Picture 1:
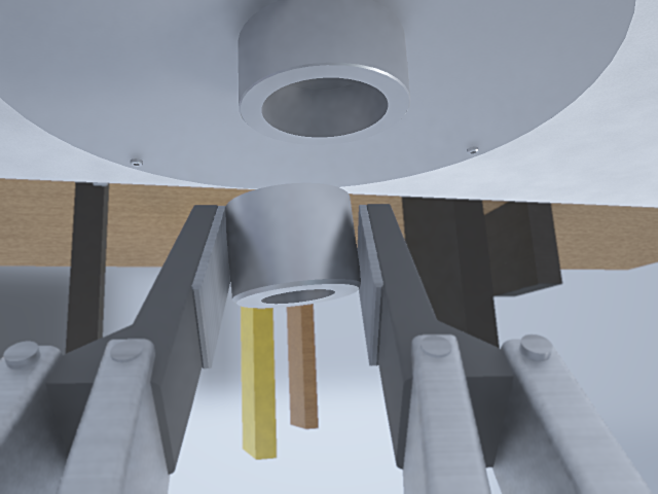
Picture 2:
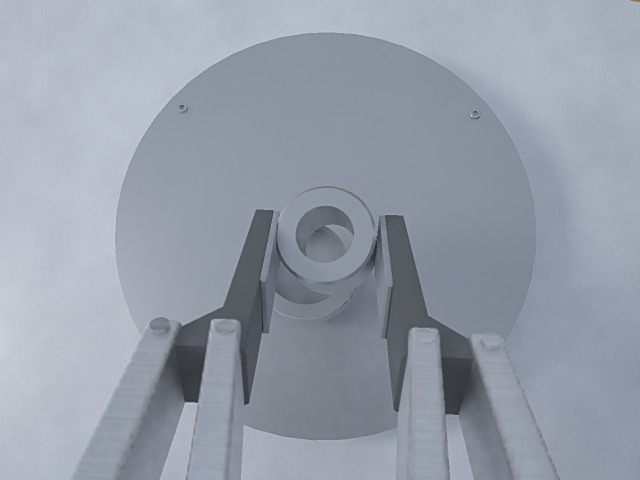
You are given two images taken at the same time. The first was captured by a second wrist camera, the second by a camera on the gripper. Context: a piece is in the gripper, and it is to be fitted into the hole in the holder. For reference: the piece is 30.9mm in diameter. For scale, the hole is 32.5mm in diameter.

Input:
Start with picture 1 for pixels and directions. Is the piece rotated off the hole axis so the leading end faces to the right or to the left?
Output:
Left
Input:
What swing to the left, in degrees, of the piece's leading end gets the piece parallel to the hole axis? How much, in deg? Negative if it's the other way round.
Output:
-4
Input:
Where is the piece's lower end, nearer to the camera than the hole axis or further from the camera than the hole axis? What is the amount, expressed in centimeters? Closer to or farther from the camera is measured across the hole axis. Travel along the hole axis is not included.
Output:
0.01 cm nearer
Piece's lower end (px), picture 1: (287, 205)
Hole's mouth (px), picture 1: (324, 110)
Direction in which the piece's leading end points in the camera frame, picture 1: [-0.13, -0.96, 0.23]
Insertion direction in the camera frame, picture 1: [-0.05, -0.97, 0.23]
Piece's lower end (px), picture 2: (331, 249)
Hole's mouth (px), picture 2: (306, 262)
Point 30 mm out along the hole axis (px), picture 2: (300, 245)
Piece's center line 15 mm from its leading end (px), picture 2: (327, 239)
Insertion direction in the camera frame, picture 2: [0.04, 0.23, 0.97]
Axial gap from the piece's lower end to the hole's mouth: 2.52 cm
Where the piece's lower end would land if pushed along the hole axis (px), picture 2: (332, 263)
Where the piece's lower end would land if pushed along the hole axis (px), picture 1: (284, 111)
